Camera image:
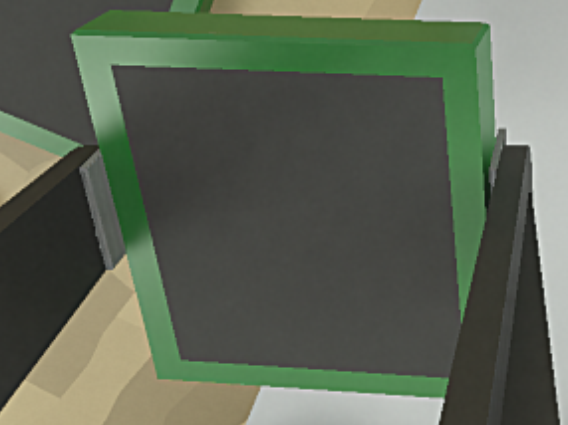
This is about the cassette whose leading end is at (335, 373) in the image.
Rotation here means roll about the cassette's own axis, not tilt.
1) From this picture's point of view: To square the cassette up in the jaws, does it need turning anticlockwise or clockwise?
anticlockwise
